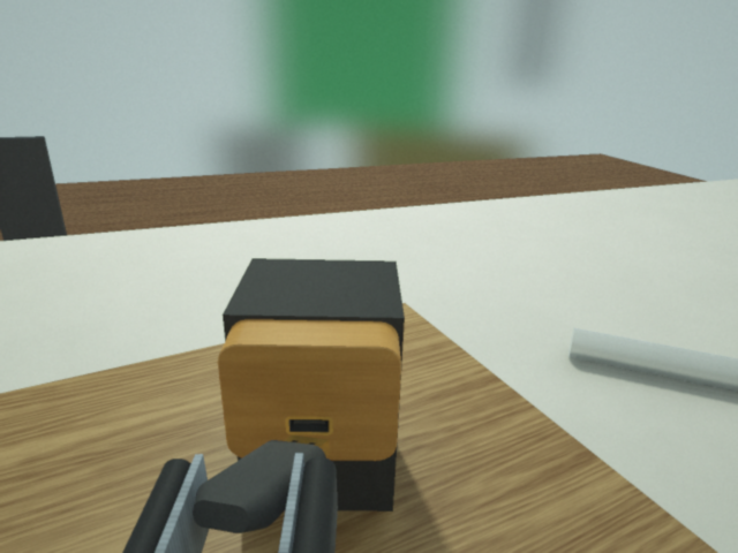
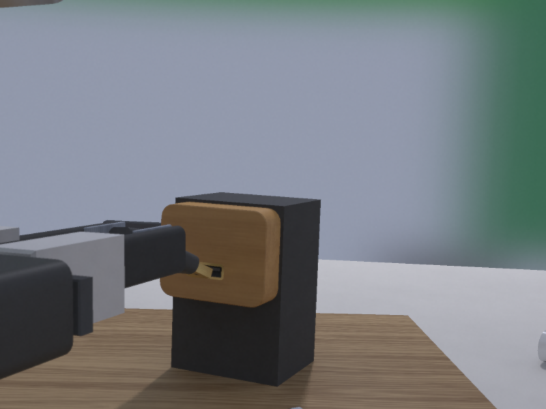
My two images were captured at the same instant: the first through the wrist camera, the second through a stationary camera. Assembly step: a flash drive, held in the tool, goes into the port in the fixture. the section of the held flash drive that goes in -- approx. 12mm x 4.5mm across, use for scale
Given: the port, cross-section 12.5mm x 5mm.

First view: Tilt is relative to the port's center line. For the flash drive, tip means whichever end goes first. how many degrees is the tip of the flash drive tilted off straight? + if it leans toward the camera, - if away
-24°

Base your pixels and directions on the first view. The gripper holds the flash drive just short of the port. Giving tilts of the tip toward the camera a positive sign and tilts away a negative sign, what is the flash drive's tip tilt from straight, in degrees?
-24°

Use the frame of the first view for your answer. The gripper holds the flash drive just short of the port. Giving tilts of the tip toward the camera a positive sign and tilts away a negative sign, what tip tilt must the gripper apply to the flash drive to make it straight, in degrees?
+24°

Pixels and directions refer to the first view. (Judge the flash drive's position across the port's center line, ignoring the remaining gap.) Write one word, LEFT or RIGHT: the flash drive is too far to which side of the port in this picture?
RIGHT

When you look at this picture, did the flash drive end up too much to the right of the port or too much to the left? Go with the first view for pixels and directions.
right

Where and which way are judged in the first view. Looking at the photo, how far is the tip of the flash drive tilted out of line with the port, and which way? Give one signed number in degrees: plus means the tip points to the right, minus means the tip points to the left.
18°

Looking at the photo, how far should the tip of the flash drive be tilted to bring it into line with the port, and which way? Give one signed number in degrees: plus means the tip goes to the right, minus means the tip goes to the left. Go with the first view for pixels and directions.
-18°

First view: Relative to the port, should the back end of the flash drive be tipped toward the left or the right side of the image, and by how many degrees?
Toward the right side, 18 degrees
